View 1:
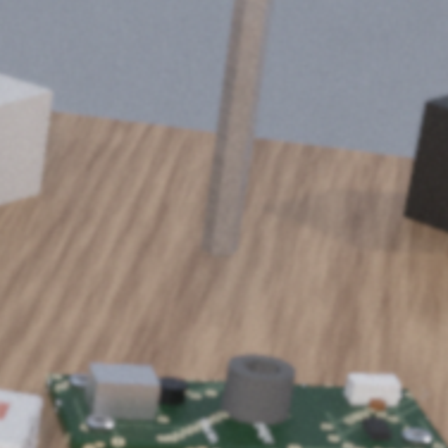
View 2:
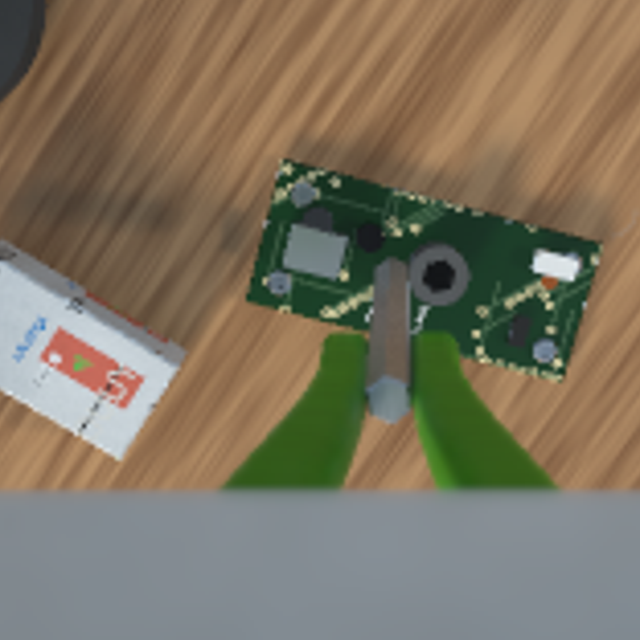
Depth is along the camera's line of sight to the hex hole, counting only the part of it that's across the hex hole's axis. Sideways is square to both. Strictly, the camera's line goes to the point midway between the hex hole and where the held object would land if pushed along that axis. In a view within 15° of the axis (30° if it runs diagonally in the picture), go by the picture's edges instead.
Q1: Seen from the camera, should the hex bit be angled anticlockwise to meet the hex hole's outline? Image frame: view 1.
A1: No
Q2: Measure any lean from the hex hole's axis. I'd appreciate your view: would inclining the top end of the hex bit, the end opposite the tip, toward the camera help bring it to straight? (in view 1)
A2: No
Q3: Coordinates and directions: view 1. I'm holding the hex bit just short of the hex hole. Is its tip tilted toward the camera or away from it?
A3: Away from the camera.
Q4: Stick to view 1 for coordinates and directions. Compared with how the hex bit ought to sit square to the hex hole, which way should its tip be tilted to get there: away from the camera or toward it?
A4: Toward it
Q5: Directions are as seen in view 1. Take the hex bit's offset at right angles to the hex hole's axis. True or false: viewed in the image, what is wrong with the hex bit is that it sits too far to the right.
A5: False
